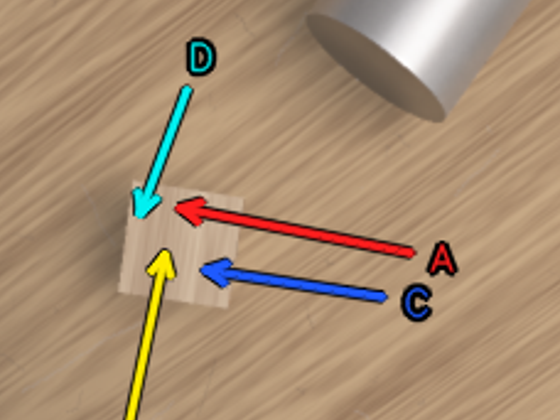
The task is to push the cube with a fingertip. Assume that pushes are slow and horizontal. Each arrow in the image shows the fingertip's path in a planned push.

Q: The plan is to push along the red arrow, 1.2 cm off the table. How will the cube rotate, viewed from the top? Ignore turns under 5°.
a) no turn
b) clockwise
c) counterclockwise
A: c

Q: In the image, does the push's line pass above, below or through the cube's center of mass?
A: Above it

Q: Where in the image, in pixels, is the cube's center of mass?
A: (184, 246)

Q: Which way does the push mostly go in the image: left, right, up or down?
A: left

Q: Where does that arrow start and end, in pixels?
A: From (410, 252) to (180, 208)
